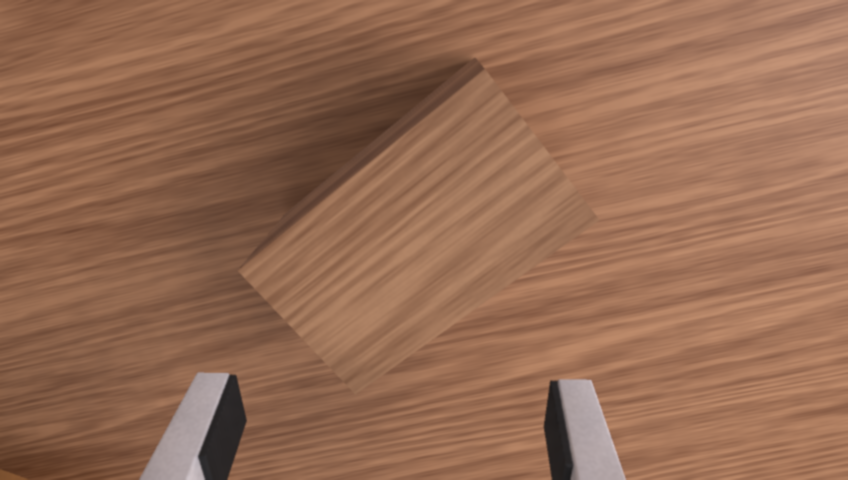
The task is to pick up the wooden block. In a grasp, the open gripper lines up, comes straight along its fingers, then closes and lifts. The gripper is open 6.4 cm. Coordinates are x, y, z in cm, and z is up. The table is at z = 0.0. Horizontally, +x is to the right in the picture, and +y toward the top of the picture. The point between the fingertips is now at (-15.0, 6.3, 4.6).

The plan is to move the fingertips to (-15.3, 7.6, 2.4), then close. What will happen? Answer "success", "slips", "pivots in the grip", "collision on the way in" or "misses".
slips
